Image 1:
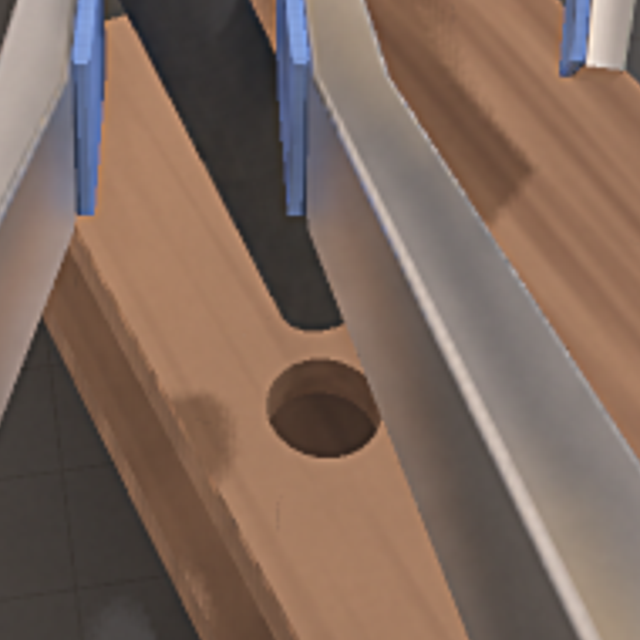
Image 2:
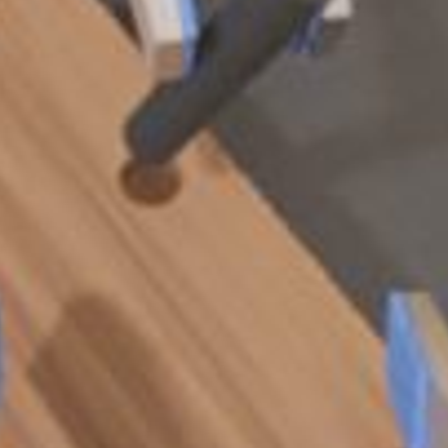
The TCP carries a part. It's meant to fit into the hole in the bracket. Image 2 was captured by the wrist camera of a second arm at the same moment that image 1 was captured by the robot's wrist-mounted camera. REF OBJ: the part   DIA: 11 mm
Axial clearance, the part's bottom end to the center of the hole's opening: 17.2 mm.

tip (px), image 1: (328, 288)
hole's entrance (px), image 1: (323, 407)
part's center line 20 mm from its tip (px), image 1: (255, 140)
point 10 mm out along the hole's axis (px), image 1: (327, 343)
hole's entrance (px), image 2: (150, 178)
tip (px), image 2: (151, 137)
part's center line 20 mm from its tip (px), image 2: (199, 85)
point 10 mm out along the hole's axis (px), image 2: (150, 152)
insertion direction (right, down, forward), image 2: [-0.01, 0.50, 0.87]
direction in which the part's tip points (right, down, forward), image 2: [-0.40, 0.42, 0.82]
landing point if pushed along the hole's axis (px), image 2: (152, 182)
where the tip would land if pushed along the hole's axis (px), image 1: (322, 399)

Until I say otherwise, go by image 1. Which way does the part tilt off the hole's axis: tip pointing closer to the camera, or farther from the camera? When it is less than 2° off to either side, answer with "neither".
closer

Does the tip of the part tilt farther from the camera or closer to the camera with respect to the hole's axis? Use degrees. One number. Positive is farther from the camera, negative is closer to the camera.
-4

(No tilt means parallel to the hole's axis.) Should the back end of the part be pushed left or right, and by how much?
Right, 23°

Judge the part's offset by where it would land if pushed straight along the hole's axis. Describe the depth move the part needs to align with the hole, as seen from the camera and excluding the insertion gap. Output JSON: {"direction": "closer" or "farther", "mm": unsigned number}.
{"direction": "closer", "mm": 0.9}

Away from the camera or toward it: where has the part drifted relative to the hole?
Away from it
